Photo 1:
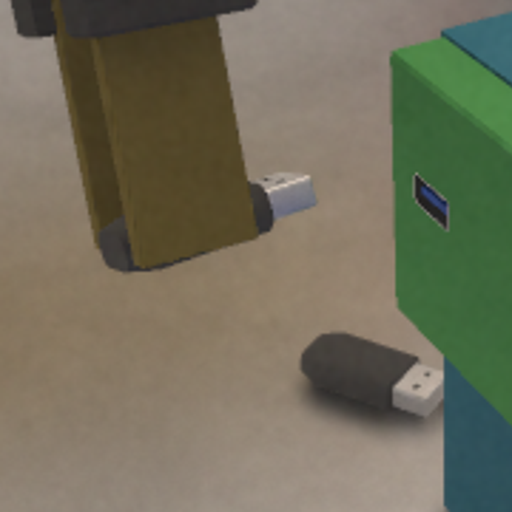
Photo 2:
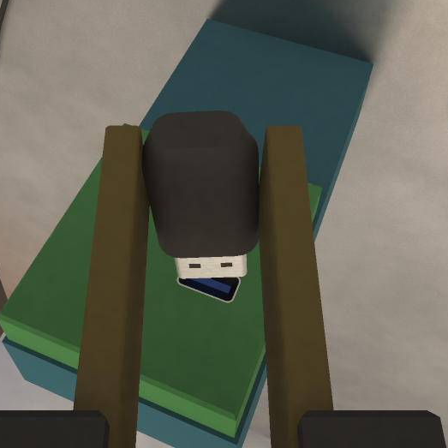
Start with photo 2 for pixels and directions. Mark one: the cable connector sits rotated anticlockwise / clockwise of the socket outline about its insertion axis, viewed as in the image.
anticlockwise
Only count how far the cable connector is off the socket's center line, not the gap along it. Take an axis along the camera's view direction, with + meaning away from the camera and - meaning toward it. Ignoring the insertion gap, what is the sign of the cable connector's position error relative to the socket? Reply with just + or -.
-
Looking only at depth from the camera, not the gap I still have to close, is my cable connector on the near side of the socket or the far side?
It's on the near side.
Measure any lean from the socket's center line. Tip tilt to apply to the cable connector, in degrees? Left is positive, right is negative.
+4°
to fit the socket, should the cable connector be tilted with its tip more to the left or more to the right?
left
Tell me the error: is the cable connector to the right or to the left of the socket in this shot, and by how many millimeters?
To the right, 0.7 millimeters
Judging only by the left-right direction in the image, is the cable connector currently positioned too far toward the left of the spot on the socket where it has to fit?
No
